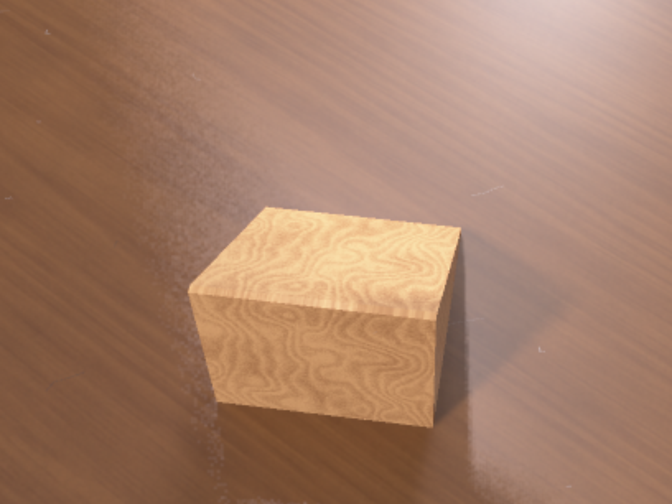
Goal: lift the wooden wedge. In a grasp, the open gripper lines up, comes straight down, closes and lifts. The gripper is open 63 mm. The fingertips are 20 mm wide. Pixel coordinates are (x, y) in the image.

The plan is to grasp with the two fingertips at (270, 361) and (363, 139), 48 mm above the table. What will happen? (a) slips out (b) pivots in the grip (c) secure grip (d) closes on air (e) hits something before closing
d
